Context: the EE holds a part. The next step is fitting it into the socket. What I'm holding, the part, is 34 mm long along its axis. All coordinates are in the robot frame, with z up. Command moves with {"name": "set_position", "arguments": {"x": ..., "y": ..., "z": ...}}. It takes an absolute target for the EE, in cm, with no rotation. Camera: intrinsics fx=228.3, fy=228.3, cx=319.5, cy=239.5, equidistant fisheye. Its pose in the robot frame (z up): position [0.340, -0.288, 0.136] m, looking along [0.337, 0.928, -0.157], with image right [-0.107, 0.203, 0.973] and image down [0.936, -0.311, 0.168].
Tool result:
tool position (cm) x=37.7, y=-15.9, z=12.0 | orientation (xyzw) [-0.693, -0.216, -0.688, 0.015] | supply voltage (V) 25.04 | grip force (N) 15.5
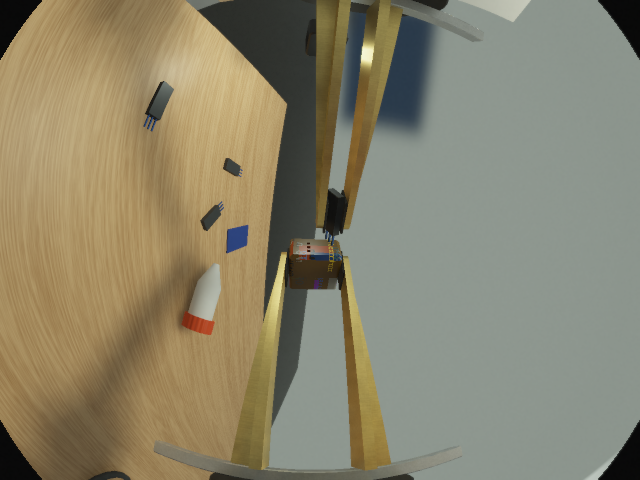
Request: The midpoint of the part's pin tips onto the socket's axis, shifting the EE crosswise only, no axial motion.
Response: {"name": "set_position", "arguments": {"x": 37.9, "y": -16.6, "z": 10.9}}
